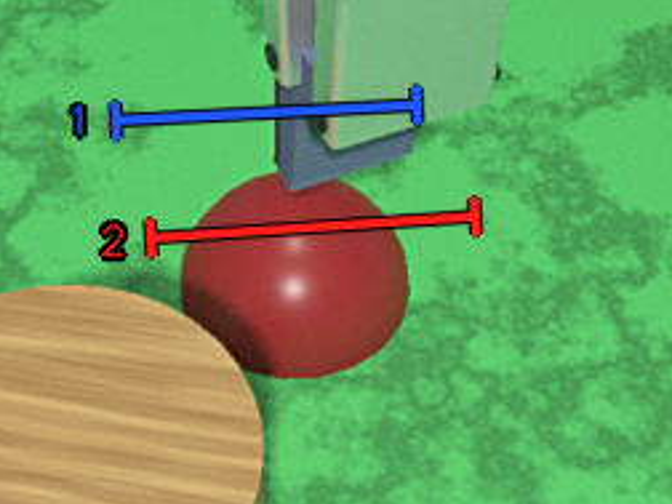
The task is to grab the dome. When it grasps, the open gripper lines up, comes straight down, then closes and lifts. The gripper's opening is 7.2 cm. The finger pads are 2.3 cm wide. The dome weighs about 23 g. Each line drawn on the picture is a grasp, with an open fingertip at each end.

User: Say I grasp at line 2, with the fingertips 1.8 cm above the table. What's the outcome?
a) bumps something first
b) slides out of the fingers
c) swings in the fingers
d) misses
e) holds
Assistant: b
